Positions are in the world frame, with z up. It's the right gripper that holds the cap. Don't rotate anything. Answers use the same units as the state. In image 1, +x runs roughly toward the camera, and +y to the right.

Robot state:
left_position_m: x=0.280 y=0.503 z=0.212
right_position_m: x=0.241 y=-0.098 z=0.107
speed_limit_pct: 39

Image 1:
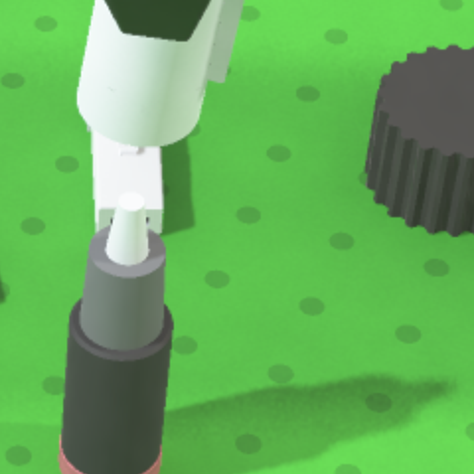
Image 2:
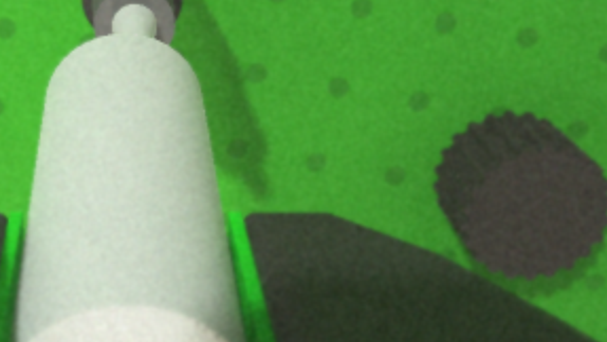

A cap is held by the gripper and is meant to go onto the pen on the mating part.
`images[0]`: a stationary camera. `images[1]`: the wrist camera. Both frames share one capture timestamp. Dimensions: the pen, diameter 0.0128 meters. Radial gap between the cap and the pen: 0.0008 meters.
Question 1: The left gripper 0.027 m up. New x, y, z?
x=0.280 y=0.503 z=0.239
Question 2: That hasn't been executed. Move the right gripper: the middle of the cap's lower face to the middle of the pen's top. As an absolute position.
x=0.239 y=-0.097 z=0.086
